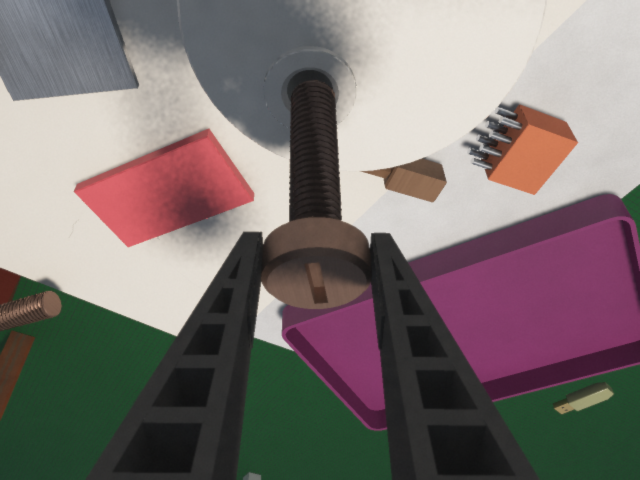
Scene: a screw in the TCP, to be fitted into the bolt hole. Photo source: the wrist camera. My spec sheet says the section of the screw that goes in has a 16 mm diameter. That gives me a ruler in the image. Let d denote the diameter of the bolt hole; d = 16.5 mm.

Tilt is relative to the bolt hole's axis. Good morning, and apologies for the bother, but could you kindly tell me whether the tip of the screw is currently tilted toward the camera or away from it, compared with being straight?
Toward

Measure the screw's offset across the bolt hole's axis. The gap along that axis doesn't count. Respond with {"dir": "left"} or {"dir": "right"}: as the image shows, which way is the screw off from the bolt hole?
{"dir": "right"}

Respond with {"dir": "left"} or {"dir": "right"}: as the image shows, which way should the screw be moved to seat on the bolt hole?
{"dir": "left"}

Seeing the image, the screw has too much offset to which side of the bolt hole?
The right
